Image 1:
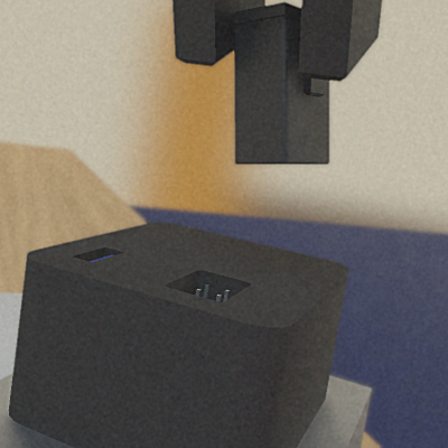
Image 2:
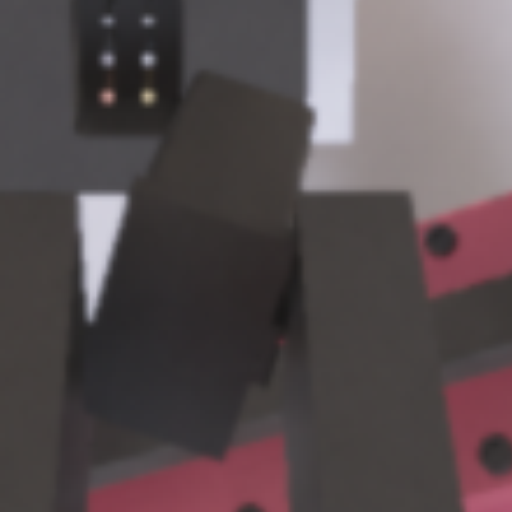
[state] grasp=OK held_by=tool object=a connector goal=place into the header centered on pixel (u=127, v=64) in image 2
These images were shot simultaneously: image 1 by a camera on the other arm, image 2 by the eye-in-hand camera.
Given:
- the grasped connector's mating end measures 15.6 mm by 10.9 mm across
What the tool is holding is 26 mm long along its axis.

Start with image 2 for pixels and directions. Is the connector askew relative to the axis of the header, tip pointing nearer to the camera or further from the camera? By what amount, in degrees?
Further, 1.6 deg
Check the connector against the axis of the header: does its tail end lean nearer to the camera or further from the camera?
Nearer
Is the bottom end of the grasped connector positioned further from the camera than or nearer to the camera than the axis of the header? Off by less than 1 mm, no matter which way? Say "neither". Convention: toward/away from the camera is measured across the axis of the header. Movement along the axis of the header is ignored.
neither
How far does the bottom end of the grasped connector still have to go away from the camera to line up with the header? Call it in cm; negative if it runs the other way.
+0.05
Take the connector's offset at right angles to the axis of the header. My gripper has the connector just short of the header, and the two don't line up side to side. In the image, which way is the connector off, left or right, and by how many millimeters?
Right, 10.0 mm
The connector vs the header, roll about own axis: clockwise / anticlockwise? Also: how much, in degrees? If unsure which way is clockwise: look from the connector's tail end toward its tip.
Clockwise, 15.8 deg
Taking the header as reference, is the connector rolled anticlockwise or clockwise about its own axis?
Clockwise
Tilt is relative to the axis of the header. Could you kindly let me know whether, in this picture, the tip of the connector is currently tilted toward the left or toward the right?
The tip is tilted toward the right.
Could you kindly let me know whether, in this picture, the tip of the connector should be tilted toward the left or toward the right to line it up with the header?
The tip should be tilted toward the left.
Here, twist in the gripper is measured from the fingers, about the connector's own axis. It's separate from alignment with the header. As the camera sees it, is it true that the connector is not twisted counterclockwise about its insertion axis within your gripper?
Yes
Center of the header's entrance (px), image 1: [210, 284]
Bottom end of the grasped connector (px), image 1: [283, 164]
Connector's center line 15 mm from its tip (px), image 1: [283, 79]
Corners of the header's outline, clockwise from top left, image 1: [162, 285], [199, 269], [253, 283], [222, 302]
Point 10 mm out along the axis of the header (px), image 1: [218, 232]
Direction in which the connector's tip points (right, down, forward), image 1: [0.00, 1.00, 0.02]
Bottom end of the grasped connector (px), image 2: [232, 167]
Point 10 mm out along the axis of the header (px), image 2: [123, 102]
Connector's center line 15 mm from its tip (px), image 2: [204, 250]
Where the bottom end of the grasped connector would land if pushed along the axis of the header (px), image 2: [224, 61]
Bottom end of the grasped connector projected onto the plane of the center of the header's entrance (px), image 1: [261, 298]
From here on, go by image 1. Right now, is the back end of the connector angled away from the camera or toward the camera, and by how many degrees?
Away from the camera, 4.9 degrees
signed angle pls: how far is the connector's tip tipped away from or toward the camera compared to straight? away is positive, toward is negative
-4.9°
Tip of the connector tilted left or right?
Right
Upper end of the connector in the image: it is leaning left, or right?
left
